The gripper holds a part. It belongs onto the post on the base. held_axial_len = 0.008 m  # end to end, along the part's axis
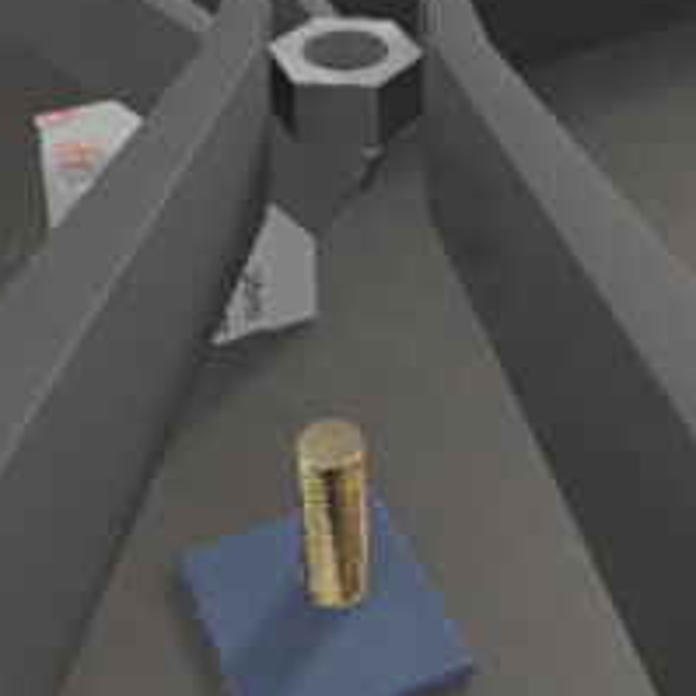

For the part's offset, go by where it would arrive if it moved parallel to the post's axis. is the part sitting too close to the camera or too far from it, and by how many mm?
too close to the camera, 10 mm
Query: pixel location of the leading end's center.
(346, 113)
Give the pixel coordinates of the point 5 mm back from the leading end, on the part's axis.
(345, 76)
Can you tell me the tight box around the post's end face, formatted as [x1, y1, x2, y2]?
[298, 417, 364, 467]
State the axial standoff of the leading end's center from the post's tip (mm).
61
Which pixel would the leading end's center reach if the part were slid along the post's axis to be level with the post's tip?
(352, 495)
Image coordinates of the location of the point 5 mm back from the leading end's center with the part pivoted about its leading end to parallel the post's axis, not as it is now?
(345, 76)
